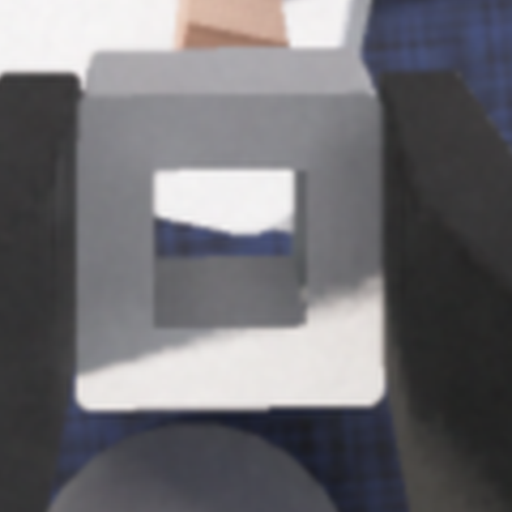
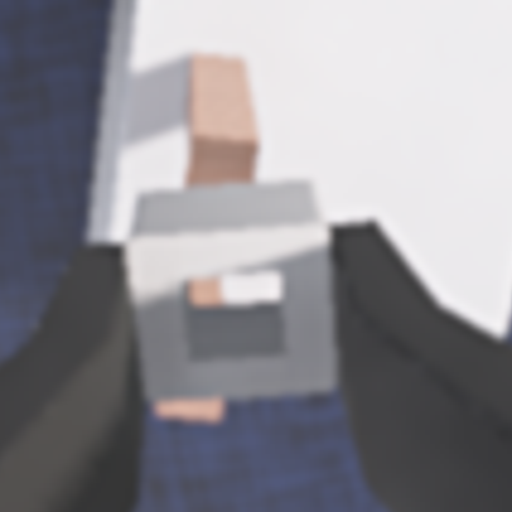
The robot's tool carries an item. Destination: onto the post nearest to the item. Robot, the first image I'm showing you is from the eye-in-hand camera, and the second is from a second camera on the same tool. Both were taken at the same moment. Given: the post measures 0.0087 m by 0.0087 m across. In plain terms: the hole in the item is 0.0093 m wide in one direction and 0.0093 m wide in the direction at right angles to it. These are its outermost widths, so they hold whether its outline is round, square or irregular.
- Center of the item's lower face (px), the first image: (224, 186)
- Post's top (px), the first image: (227, 84)
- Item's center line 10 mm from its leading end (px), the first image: (229, 238)
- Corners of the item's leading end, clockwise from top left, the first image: (87, 48), (359, 45), (361, 325), (86, 329)
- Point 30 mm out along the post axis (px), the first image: (230, 220)
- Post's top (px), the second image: (222, 170)
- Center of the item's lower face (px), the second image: (233, 263)
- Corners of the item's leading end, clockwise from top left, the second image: (134, 189), (316, 175), (326, 331), (153, 343)
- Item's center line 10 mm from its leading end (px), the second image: (234, 309)
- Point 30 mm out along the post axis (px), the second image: (229, 269)
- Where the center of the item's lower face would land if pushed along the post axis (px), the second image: (226, 177)
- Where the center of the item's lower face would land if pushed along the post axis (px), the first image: (222, 72)
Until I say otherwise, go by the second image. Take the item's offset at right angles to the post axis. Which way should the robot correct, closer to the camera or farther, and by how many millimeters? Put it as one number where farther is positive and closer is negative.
-1.0 mm
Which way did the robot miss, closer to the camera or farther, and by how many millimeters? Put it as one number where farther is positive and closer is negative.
+1.0 mm
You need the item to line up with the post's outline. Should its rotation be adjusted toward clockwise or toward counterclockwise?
It should be adjusted toward clockwise.
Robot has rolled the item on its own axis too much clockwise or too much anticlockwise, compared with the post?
anticlockwise
